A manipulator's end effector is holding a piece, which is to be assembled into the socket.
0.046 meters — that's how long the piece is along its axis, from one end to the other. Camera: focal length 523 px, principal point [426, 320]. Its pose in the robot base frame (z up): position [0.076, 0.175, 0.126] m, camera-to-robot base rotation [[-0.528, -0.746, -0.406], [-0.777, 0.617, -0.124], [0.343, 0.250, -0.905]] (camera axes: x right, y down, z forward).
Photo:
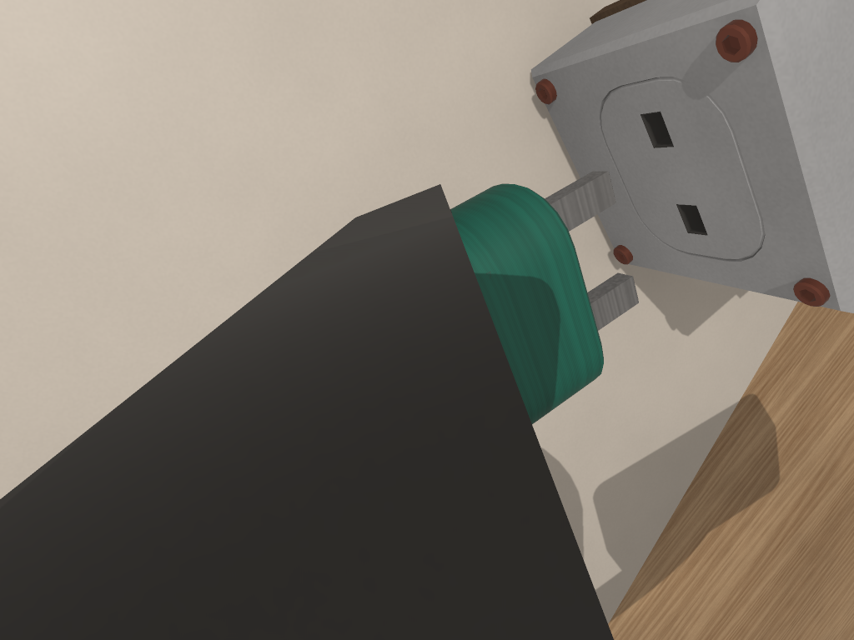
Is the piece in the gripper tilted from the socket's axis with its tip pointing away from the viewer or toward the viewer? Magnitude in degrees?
9° away
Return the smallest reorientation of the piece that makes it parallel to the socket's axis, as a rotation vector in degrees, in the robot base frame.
[-5, 0, 10]
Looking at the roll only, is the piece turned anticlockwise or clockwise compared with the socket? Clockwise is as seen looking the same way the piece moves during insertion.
Clockwise
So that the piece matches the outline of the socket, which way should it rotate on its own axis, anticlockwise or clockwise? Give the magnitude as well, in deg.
3° anticlockwise
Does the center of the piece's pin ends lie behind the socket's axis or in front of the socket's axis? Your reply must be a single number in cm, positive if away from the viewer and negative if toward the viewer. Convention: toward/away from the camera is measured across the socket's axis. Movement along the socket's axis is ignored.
-0.51
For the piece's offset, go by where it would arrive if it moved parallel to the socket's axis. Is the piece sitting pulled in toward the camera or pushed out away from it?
Pulled in toward the camera, 5.1 mm.
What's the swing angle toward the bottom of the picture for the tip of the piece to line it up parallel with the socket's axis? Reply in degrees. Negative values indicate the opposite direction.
-6
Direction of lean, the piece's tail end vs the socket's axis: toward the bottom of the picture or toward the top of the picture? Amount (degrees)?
6° up
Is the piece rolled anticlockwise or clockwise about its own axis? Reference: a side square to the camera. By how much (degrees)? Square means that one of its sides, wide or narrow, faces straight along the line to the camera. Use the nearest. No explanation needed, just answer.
30° clockwise
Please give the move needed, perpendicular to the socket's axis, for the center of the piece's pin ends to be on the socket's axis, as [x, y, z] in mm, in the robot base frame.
[-0.4, 0.0, -5.6]
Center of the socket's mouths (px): [675, 176]
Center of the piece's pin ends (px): [618, 238]
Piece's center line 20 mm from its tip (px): [540, 287]
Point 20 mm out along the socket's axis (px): [605, 233]
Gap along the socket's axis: 2.13 cm
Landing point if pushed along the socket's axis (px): [696, 175]
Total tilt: 11°
